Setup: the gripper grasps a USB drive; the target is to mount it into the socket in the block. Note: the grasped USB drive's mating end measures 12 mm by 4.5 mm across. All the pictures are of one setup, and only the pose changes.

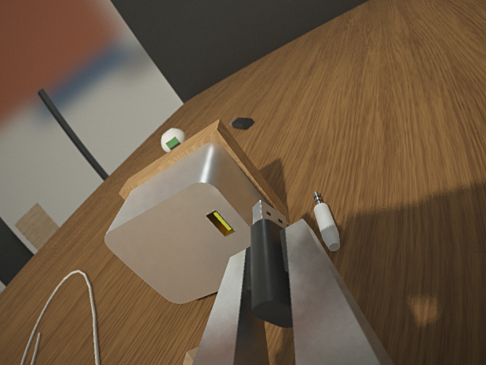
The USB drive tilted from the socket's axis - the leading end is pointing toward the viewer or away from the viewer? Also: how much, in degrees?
0 degrees
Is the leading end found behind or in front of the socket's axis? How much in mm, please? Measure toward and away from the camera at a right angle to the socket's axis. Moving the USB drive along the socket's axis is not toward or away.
In front, 7.0 mm
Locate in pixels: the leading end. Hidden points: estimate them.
(269, 211)
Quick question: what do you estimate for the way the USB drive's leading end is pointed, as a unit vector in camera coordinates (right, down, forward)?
[0.00, -0.31, 0.95]

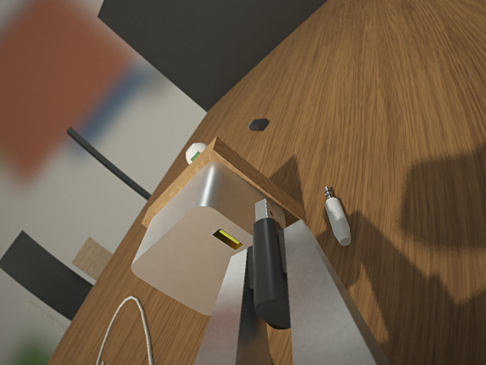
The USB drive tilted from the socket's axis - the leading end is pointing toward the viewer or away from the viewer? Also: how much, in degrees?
Away, 1 degree
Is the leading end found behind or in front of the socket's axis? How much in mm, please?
In front, 16.7 mm
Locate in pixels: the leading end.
(268, 212)
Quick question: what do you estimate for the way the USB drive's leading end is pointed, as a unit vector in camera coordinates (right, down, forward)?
[0.00, -0.31, 0.95]

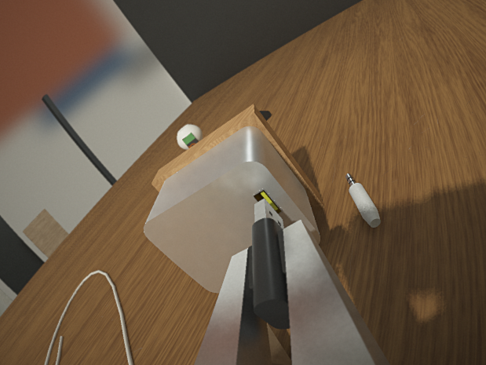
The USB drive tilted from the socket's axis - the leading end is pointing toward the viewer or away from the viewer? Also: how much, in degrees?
0 degrees
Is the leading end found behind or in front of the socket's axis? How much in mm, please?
0.0 mm
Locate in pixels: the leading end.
(268, 212)
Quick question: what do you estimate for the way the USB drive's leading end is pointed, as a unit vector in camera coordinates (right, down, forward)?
[0.00, -0.31, 0.95]

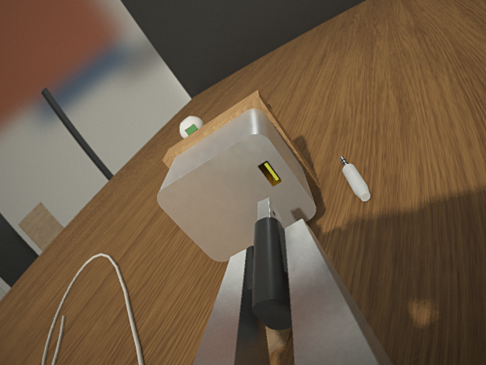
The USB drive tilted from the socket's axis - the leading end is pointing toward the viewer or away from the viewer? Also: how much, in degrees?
0 degrees
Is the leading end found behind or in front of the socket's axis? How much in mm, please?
Behind, 2.2 mm
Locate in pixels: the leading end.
(270, 211)
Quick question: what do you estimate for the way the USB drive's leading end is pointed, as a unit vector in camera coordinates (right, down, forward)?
[0.03, -0.32, 0.95]

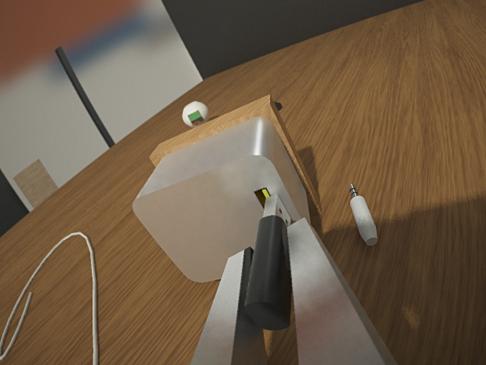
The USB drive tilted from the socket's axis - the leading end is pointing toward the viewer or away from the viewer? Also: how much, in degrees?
Toward, 1 degree
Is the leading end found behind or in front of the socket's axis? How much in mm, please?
Behind, 2.3 mm
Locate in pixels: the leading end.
(278, 208)
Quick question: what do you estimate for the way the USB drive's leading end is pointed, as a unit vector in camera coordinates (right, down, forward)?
[0.14, -0.37, 0.92]

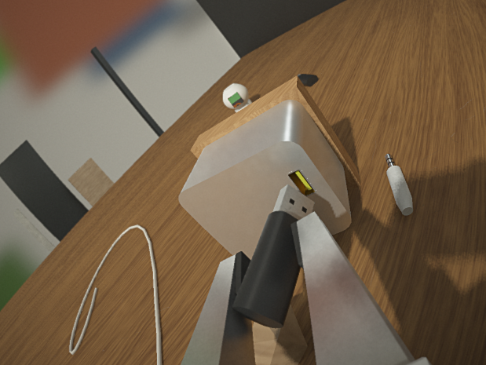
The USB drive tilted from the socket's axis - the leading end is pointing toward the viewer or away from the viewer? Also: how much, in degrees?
Toward, 8 degrees
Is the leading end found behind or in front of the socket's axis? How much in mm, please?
In front, 2.1 mm
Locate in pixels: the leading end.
(297, 195)
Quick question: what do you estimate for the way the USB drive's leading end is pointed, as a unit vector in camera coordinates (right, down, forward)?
[0.33, -0.56, 0.76]

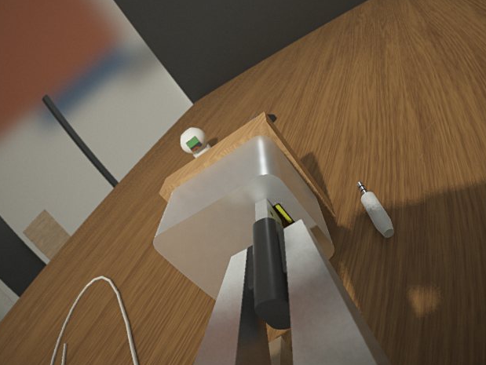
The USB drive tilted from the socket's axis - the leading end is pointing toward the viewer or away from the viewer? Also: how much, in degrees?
0 degrees
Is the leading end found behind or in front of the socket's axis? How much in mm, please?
In front, 3.1 mm
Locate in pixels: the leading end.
(268, 212)
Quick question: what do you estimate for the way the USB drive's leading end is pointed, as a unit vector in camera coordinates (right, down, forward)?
[0.00, -0.31, 0.95]

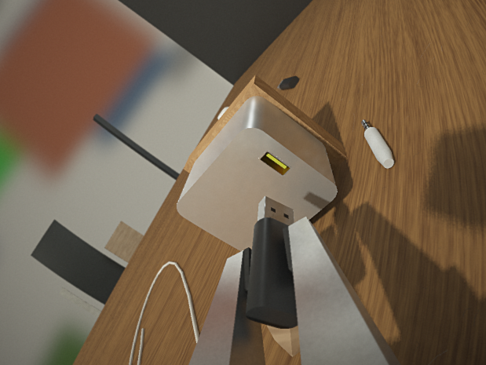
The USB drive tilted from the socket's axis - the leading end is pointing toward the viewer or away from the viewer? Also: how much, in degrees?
0 degrees
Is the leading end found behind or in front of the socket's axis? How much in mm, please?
Behind, 5.2 mm
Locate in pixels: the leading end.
(276, 206)
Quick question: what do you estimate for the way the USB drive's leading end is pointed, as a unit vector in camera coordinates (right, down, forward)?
[0.08, -0.40, 0.91]
